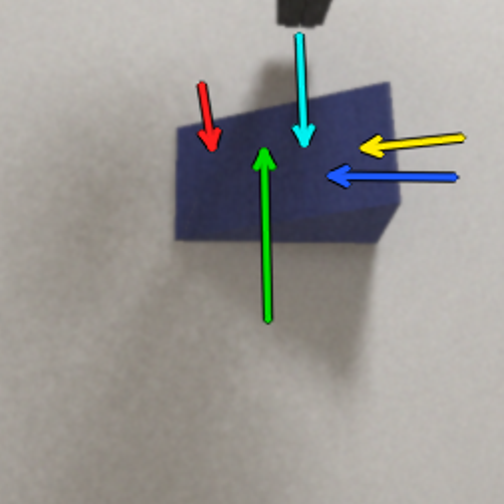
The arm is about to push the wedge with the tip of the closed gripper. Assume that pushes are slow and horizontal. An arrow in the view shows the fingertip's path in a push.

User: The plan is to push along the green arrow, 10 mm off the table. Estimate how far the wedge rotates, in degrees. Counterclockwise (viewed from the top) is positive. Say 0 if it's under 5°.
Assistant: -37

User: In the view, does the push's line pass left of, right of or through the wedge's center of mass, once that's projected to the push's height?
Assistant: Left of it

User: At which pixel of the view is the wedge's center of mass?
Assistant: (307, 171)

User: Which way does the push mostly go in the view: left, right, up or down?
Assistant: up

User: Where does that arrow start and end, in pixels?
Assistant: From (268, 319) to (264, 151)
